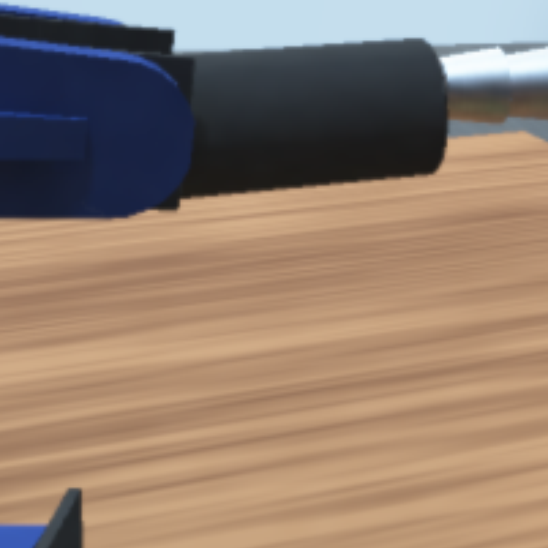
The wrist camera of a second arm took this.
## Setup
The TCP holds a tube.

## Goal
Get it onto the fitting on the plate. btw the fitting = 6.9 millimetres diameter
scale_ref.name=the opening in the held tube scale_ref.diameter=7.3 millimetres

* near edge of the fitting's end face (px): (448, 88)
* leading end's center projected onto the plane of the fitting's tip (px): (447, 105)
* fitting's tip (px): (439, 88)

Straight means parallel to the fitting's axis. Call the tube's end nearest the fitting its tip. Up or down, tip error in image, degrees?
Up 2°

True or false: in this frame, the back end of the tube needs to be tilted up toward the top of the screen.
True

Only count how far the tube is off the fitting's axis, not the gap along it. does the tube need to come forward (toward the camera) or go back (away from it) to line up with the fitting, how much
back, 2.2 mm
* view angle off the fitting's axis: 74 degrees
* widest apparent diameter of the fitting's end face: 60 px
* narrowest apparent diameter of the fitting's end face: 16 px

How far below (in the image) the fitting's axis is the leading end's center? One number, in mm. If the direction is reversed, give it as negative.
1.5

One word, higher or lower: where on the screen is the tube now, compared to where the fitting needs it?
lower
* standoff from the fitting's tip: 1.7 mm
